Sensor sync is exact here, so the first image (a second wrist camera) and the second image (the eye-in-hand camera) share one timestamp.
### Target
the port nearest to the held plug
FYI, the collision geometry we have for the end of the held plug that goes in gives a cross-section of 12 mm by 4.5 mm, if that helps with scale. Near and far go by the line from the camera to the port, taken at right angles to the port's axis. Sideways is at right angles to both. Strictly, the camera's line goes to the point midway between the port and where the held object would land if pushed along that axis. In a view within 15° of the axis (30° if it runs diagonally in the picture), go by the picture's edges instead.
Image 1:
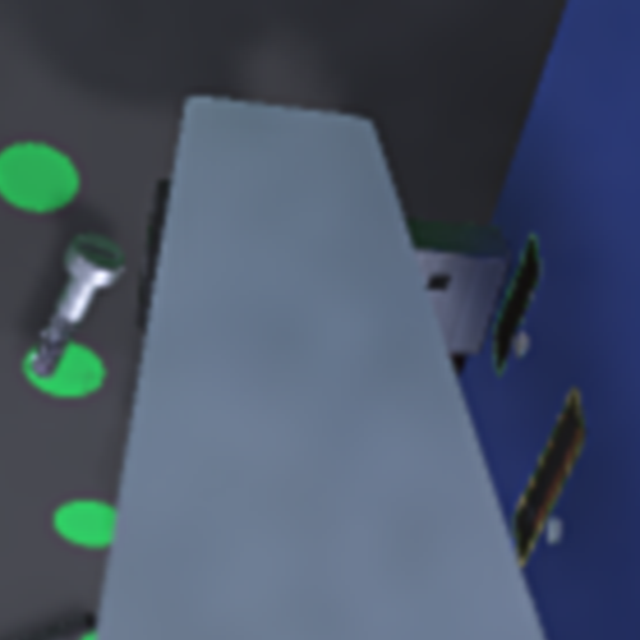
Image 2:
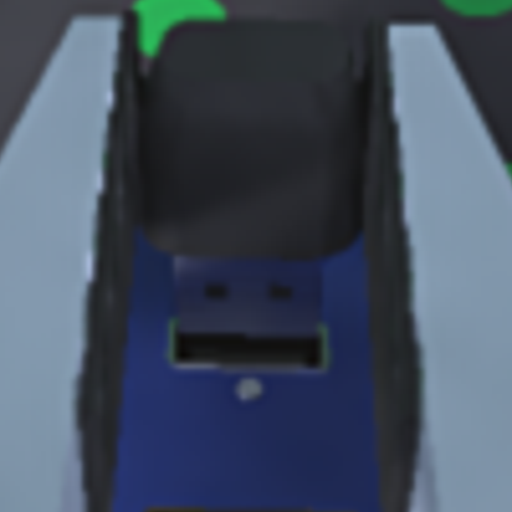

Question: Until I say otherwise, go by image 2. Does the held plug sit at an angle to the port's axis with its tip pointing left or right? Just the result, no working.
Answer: Right
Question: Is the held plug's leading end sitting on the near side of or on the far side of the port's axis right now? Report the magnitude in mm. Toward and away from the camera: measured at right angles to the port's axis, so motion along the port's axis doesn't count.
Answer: 1.7 mm to the far side
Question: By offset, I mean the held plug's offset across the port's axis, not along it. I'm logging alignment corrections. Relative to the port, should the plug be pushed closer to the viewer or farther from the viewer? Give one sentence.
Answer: It should be pushed closer to the viewer.
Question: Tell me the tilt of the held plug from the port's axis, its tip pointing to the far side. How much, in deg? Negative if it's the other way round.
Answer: 1
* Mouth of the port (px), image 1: (516, 305)
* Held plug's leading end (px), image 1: (493, 291)
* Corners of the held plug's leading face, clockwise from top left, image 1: (506, 225), (512, 259), (480, 355), (474, 321)
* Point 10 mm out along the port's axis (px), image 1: (405, 292)
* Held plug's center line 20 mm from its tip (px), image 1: (267, 270)
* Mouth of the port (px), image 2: (248, 345)
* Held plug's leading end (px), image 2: (247, 316)
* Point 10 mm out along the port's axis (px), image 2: (255, 266)
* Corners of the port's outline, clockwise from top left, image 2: (175, 321), (320, 326), (323, 368), (174, 363)
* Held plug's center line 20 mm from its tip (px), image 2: (251, 150)
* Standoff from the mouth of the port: 1.9 mm
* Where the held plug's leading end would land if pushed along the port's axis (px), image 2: (246, 330)
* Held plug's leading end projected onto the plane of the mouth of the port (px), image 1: (513, 294)
